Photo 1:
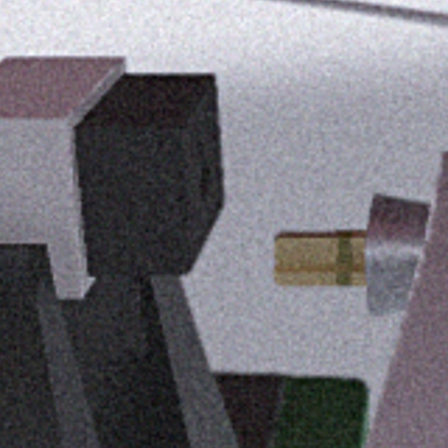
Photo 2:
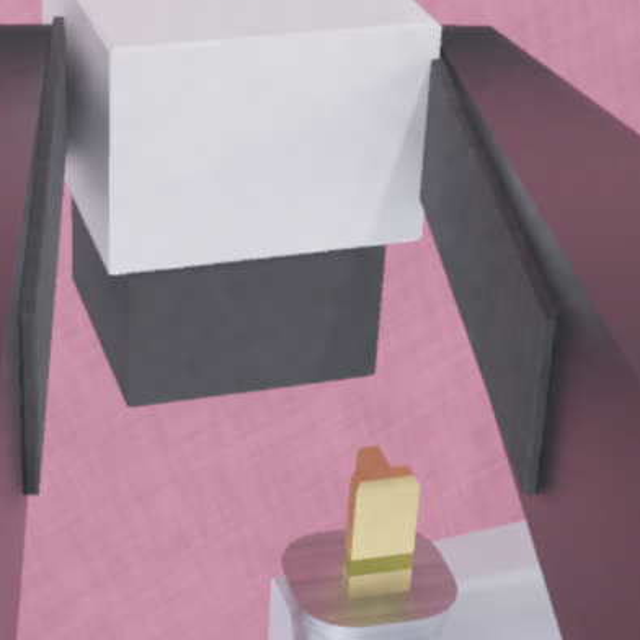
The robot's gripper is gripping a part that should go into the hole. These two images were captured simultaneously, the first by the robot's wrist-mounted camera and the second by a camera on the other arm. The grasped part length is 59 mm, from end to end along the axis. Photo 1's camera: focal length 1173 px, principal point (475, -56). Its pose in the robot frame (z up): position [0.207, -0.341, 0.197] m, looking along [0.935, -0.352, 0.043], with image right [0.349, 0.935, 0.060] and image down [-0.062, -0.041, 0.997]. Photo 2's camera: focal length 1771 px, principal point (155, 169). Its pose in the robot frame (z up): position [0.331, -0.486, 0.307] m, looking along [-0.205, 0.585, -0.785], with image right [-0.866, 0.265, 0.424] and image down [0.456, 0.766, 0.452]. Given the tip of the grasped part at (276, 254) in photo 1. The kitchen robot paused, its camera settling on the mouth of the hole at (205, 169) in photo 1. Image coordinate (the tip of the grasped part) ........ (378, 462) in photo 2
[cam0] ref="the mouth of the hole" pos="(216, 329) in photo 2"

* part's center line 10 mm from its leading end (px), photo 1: (380, 254)
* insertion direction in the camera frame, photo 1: [-1.00, 0.01, 0.02]
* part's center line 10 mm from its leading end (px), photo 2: (367, 582)
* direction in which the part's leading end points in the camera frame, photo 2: [0.02, -0.90, -0.44]
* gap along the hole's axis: 9 mm
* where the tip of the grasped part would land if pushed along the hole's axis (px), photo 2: (388, 345)
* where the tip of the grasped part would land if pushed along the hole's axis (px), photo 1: (182, 255)
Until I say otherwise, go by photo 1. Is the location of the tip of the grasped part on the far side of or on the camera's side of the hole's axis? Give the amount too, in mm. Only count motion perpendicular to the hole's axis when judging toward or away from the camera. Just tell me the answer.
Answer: 7 mm to the camera's side
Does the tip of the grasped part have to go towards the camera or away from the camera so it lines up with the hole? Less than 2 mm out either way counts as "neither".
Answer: away
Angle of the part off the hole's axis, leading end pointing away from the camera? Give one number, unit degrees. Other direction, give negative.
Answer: 0
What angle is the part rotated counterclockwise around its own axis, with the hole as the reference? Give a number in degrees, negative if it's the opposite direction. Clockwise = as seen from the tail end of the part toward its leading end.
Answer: +2
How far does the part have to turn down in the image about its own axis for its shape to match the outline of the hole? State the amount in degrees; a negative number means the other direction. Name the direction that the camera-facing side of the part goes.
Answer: -2
